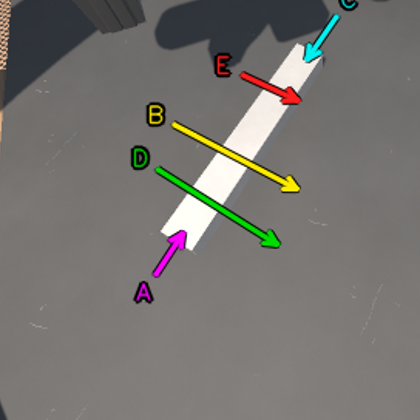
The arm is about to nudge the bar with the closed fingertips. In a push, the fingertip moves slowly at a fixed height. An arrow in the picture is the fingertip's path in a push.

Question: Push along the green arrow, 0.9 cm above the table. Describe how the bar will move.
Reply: It slides, and turns counterclockwise by about 40° (seen from above).
